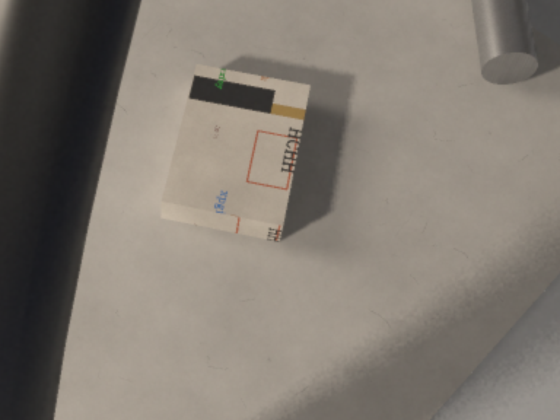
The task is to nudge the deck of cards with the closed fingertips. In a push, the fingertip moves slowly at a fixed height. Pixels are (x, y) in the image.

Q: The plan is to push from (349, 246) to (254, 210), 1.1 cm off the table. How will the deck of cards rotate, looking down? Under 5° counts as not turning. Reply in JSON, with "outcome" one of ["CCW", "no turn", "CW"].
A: {"outcome": "CW"}
